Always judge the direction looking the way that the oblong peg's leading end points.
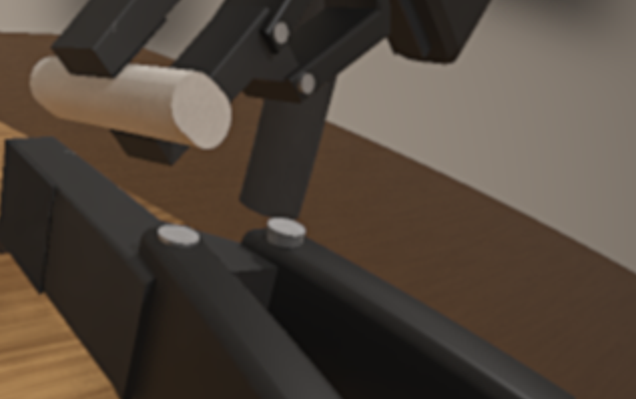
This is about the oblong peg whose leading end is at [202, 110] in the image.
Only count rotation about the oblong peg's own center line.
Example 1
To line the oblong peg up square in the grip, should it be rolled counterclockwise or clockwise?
counterclockwise
